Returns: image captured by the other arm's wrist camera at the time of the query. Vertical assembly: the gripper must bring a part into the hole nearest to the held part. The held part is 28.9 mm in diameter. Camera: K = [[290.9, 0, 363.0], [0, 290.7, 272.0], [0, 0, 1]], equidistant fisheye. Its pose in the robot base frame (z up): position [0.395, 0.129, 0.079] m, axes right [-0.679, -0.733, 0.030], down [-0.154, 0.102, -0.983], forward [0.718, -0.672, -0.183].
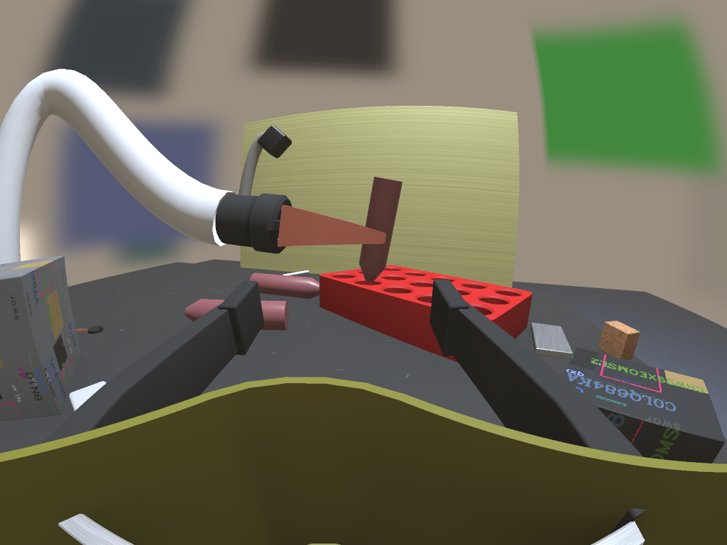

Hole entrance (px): (367, 281)
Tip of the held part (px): (369, 280)
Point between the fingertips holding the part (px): (385, 237)
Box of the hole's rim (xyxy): [354, 278, 381, 284]
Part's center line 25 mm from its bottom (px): (373, 258)
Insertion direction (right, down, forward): [-0.03, 0.98, 0.18]
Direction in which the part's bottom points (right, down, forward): [-0.17, 0.93, 0.34]
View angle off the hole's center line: 77.7°
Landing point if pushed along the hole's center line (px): (369, 282)
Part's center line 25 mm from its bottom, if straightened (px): (370, 257)
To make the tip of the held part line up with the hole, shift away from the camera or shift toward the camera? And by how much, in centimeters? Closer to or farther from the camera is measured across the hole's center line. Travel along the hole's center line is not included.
Hard to tell from this view: somewhere between 0.00 cm and 2.20 cm away. I'd look again from closer, or from another side.
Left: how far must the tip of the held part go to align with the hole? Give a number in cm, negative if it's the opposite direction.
0.17
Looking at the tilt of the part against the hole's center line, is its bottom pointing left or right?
Left
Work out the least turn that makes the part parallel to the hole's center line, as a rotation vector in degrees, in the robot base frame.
[1, 12, 0]
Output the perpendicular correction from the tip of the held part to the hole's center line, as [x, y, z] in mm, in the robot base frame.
[5.4, -3.0, 0.0]
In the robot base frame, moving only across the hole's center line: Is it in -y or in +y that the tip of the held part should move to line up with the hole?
-y
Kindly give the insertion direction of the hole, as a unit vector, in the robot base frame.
[0.00, 0.00, -1.00]
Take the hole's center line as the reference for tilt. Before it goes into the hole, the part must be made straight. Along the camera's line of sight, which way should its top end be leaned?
Away from the camera
